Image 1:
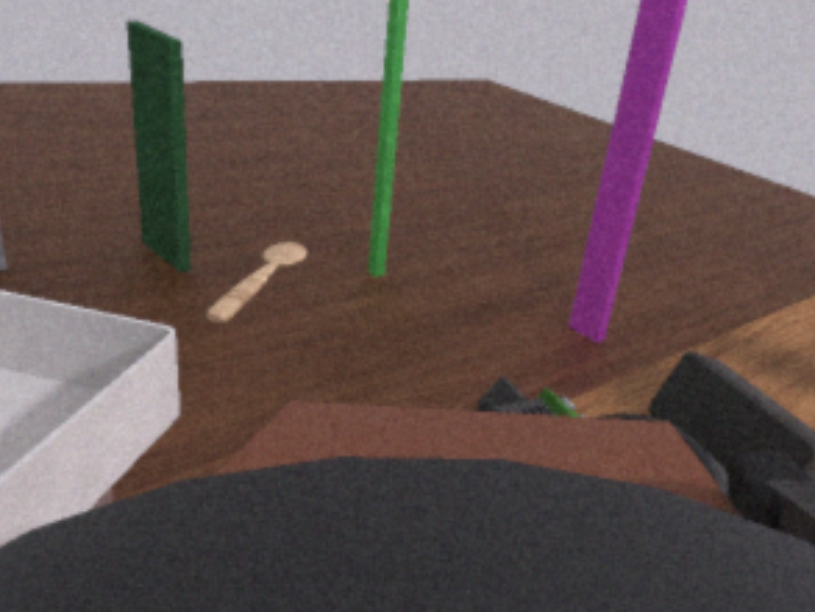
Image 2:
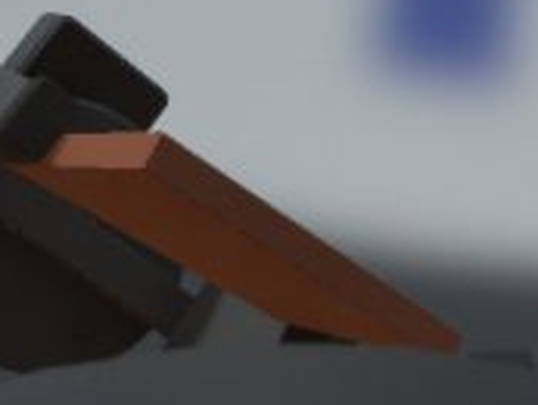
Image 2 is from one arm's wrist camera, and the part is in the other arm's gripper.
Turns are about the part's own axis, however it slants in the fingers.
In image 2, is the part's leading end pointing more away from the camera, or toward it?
Toward

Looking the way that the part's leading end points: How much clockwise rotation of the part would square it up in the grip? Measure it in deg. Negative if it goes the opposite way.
-7
